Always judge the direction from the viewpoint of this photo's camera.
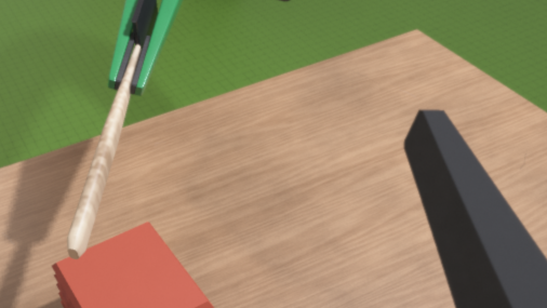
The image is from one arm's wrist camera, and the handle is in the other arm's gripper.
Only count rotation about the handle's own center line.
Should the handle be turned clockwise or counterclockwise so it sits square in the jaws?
clockwise
